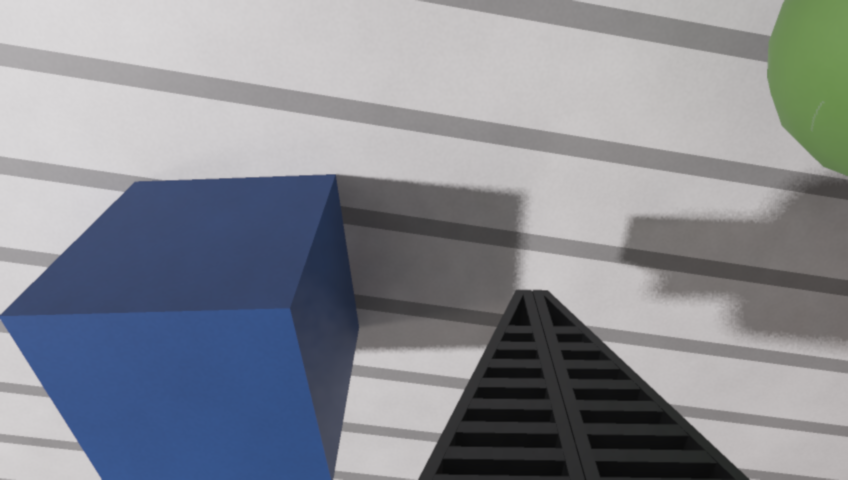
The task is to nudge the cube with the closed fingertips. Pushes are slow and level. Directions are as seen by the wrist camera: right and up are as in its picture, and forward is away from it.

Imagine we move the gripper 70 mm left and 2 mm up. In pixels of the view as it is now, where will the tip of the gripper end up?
(186, 305)

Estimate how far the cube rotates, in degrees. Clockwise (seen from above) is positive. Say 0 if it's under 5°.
-23

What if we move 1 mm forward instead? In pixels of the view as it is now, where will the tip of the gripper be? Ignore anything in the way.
(527, 315)

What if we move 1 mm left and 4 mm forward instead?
(520, 313)

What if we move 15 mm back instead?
(544, 328)
